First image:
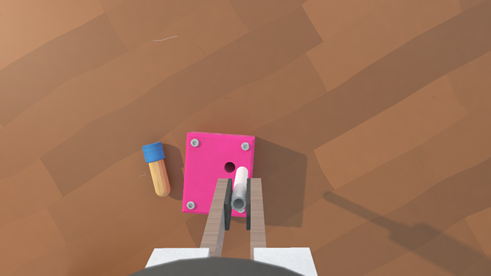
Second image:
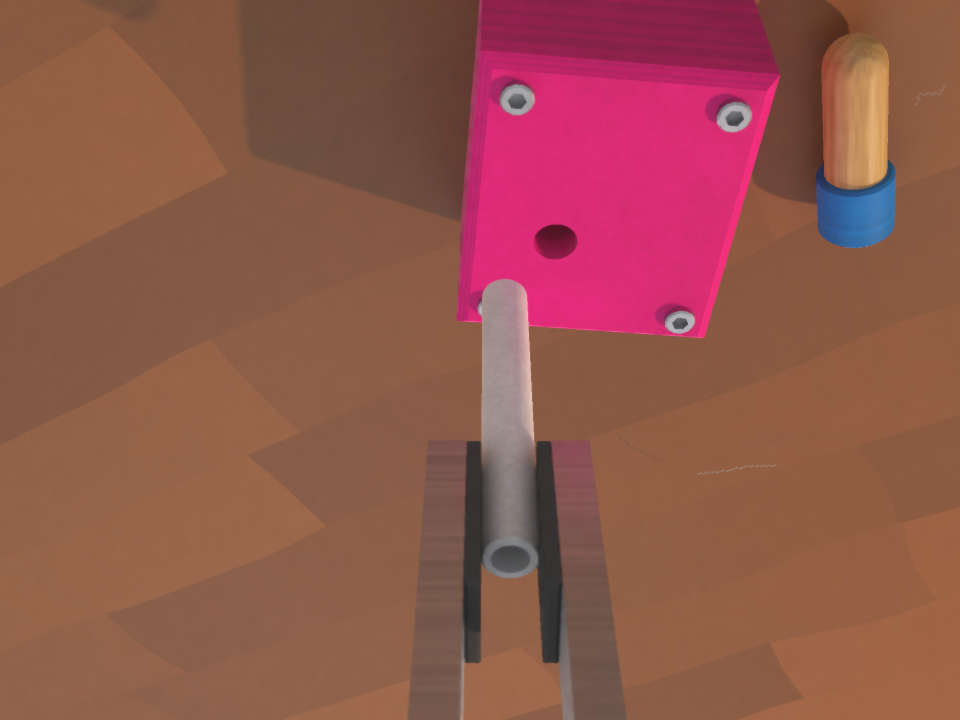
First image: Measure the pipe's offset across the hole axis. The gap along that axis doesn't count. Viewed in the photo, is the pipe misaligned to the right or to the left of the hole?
Right
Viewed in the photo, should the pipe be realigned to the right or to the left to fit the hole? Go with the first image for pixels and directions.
Left
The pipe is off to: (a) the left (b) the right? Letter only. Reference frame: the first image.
b
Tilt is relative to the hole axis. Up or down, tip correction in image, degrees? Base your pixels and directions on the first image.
Down 6°
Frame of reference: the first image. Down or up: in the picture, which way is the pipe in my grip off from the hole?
down
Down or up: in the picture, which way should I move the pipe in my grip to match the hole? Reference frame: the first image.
up
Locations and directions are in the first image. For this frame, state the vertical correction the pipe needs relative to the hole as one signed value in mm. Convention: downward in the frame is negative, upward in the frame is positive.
+0.7 mm
